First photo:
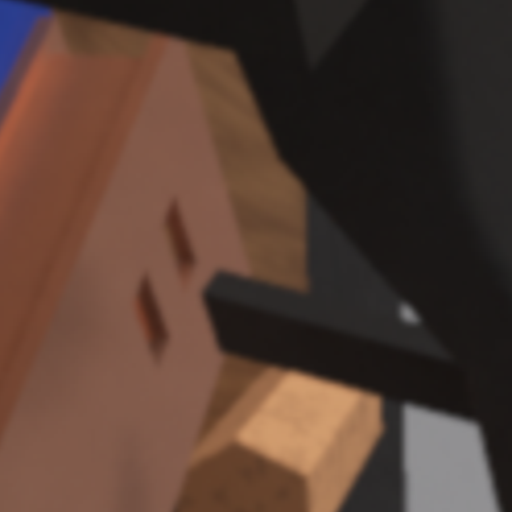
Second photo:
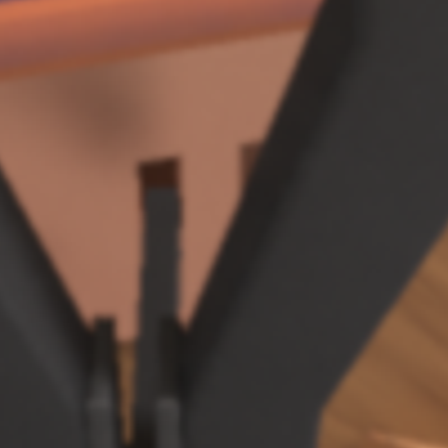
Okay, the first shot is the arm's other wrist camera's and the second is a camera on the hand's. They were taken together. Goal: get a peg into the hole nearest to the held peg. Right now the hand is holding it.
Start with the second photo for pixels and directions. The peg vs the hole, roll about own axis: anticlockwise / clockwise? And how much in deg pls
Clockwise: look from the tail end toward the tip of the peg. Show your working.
Across its tip, its midline runs from (147, 221) to (181, 221)
Matched to the hole, that would run from (147, 221) to (181, 221)
So it's rolled about 0°
Answer: 0 degrees

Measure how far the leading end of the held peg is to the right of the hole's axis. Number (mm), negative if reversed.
-0.6

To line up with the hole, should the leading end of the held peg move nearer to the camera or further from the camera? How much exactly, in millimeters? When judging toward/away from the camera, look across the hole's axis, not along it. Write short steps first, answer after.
The second photo: tip at (164, 221), hole at (160, 196)
The first photo: tip at (218, 310), hole at (151, 320)
Let g be the gap along the axis, d the offset away from the second photo's camera, and s the offset to the right in the second photo
s ≈ -0.6 mm
In the second photo it looks 2.4 mm out along the axis: 0.66 g + 0.75 d = 2.4
In the first photo it looks 6.1 mm out along the axis: 0.94 g + 0.3 d + 0.17 s = 6.1
Solving: g = 7.8 mm, d = -3.6 mm
Answer: further, 3.6 mm

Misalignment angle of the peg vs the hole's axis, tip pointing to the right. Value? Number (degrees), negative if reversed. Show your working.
Tip at (164, 221)
20 mm back along its center line: (156, 366)
If it were straight, that would be at (216, 359)
The difference has a component of 58.2 px to the left
At about 10.92 px/mm, that's 58.2 / 10.92 = 5.3 mm
Its tail end leans asin(5.3 / 20) = 15° that way, so its tip points to the right
Answer: +15
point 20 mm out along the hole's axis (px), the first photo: (351, 329)
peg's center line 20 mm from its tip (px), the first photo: (405, 362)
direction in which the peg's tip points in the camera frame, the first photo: [-0.94, -0.25, 0.22]
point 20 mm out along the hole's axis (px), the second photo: (210, 326)
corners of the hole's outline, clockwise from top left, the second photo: (136, 162), (180, 154), (183, 228), (141, 236)
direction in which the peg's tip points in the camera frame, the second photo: [0.00, -0.76, 0.65]
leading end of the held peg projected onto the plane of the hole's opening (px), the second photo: (145, 172)
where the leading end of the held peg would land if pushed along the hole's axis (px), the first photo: (139, 307)

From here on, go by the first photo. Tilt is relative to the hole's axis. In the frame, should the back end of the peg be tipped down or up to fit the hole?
up
